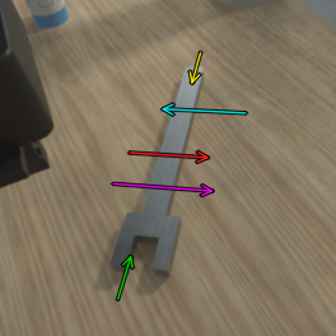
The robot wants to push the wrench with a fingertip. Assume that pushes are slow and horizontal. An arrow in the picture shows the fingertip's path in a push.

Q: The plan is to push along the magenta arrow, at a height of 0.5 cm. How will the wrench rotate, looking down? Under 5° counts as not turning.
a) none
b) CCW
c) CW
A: b

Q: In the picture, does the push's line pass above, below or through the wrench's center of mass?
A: Below it

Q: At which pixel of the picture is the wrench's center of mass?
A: [170, 160]

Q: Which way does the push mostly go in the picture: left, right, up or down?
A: right

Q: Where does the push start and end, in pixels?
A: From [112, 183] to [211, 191]
